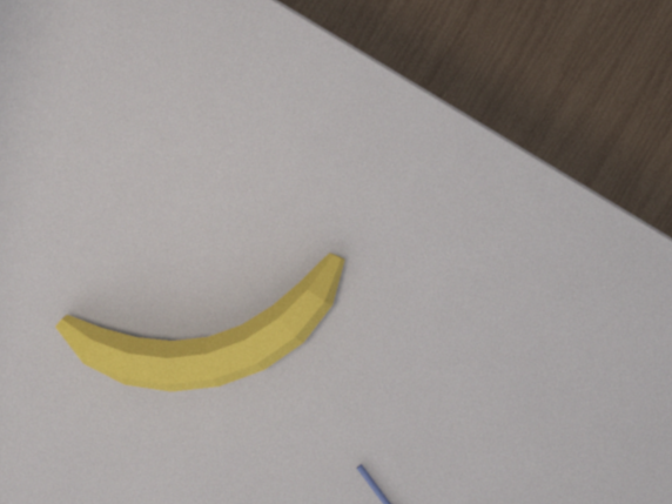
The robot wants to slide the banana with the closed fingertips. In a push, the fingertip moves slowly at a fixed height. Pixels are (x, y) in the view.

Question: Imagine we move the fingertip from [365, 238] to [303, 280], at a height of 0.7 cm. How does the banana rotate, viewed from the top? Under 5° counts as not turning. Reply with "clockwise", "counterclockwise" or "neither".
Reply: neither
